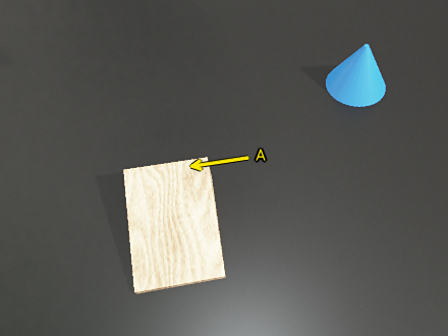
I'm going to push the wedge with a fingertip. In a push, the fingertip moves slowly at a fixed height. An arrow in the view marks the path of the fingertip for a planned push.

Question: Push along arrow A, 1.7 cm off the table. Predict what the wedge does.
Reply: It slides, and turns counterclockwise by about 15° (seen from above).

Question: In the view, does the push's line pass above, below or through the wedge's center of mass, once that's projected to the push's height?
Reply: Above it

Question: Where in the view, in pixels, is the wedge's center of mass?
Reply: (173, 212)

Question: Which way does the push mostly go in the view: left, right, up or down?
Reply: left

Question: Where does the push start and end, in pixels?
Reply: From (247, 157) to (192, 166)
